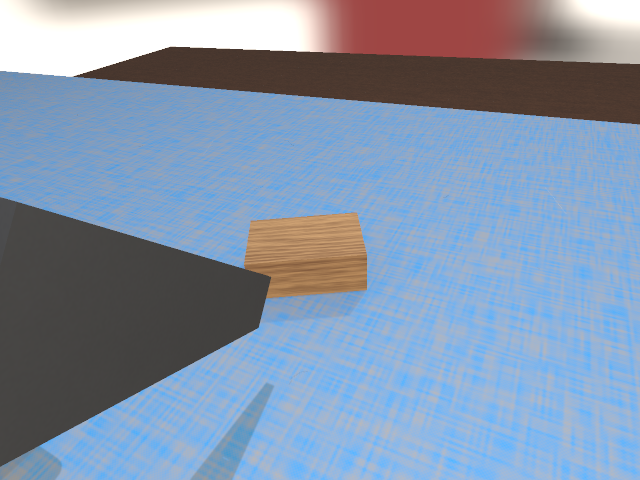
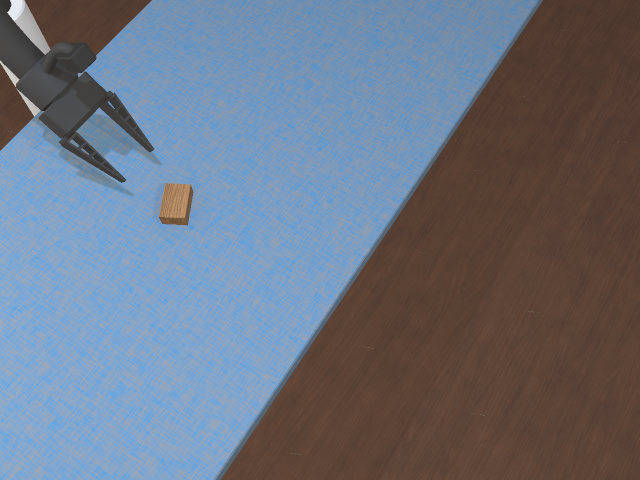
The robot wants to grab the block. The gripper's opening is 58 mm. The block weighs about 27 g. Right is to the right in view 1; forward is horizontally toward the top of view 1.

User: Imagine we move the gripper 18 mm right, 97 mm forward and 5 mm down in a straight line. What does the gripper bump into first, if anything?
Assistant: Nothing
